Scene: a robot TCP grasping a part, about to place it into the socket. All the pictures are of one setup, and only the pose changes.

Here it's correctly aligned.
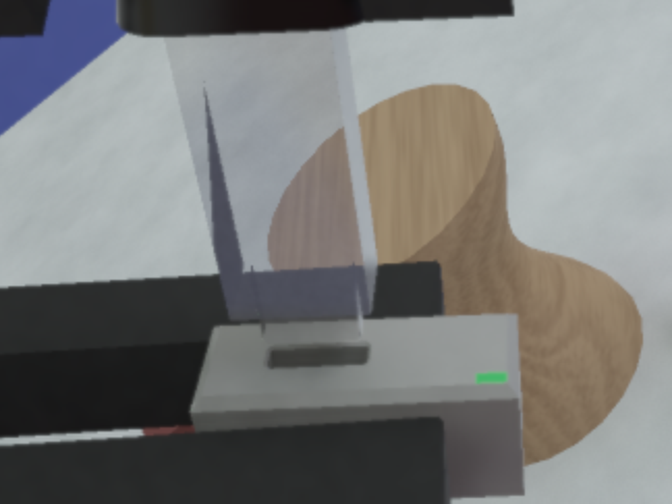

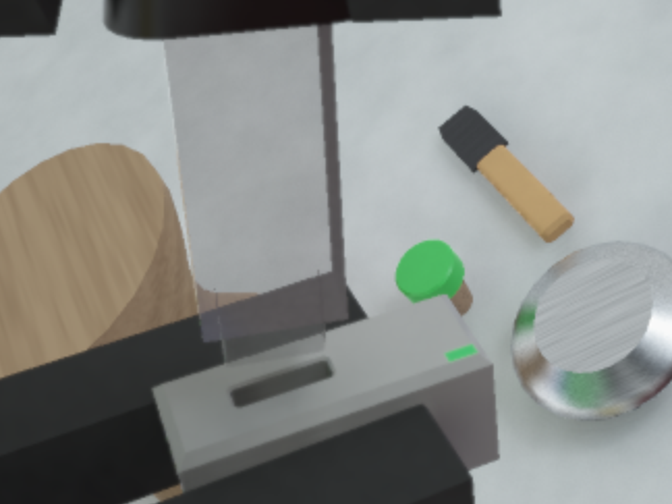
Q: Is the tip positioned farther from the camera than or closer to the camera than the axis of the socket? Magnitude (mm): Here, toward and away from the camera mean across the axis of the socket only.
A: 0 mm
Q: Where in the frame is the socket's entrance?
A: (281, 381)
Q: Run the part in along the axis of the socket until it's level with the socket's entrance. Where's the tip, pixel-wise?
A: (281, 381)
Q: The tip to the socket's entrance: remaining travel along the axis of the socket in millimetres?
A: 4 mm

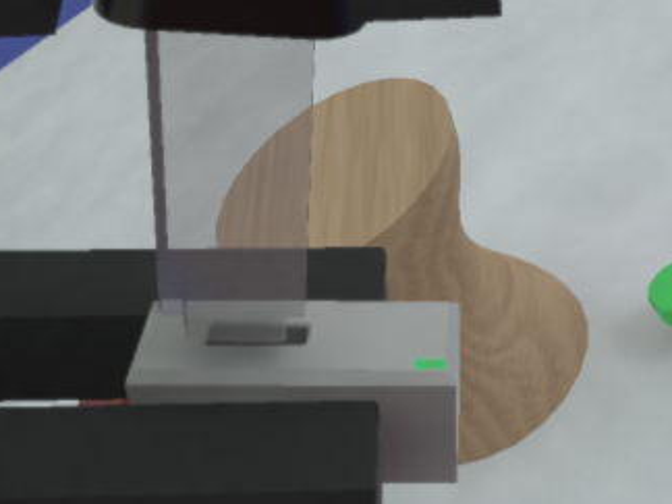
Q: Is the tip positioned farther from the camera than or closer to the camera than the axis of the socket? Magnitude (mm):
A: 1 mm closer
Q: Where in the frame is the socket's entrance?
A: (257, 333)
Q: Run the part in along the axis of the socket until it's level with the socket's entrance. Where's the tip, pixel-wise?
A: (237, 343)
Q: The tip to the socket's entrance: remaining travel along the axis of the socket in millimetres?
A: 1 mm

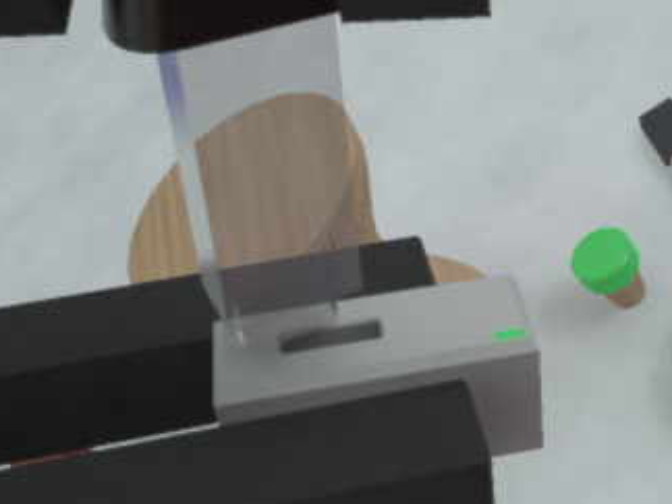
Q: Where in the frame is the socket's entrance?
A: (330, 335)
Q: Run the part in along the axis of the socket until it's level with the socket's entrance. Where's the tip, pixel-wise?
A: (291, 340)
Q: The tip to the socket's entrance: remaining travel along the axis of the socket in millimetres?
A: 1 mm

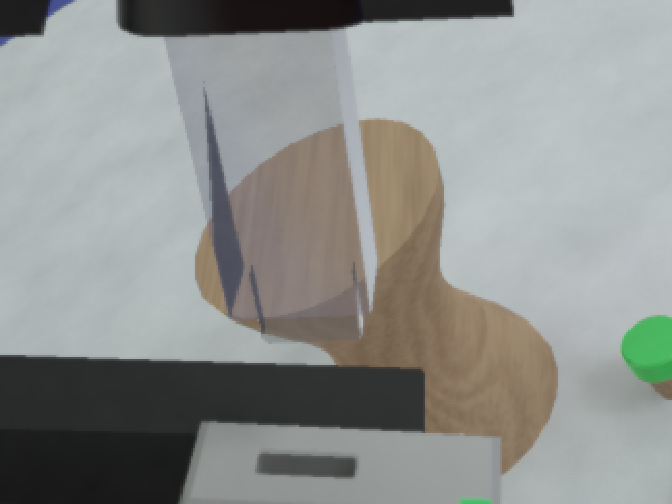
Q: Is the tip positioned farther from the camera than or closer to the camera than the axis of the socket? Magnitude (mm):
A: 5 mm farther
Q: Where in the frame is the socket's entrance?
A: (306, 463)
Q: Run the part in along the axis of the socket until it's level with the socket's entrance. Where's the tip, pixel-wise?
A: (314, 431)
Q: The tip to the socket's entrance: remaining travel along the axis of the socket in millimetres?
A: 14 mm

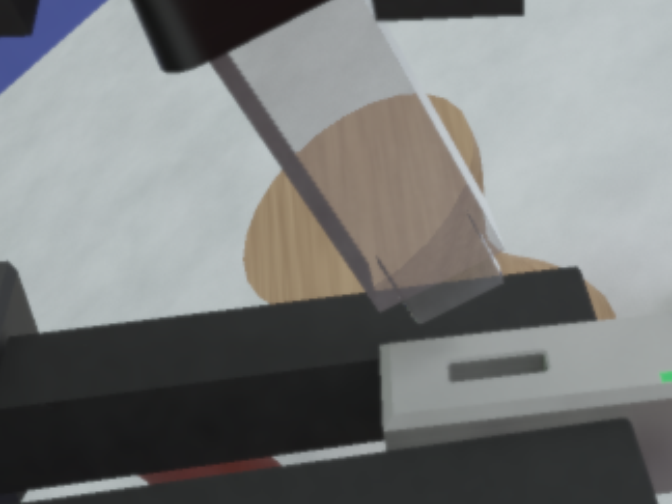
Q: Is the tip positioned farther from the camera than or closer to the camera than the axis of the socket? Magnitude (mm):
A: 2 mm farther
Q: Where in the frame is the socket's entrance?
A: (497, 365)
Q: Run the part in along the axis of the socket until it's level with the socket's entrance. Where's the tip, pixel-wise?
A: (464, 352)
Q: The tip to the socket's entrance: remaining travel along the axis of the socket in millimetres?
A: 8 mm

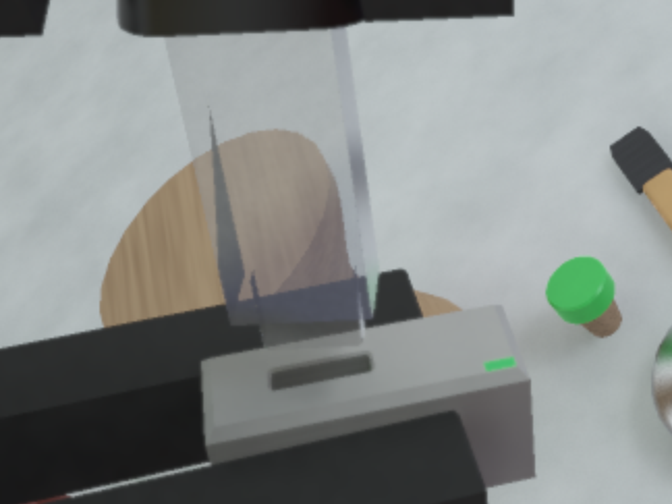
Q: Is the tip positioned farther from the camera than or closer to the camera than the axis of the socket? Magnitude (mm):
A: 0 mm
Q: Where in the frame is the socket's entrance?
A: (320, 370)
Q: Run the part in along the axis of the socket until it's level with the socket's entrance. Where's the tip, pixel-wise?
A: (320, 370)
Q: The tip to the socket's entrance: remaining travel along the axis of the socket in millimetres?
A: 4 mm

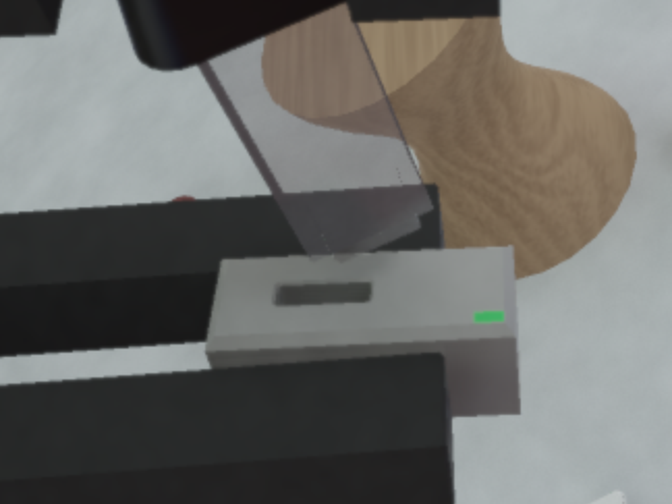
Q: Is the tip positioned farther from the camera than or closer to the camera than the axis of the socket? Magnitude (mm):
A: 3 mm farther
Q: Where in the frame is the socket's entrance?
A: (323, 292)
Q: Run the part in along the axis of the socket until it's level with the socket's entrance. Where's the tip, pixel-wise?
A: (380, 258)
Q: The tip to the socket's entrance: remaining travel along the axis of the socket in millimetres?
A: 3 mm
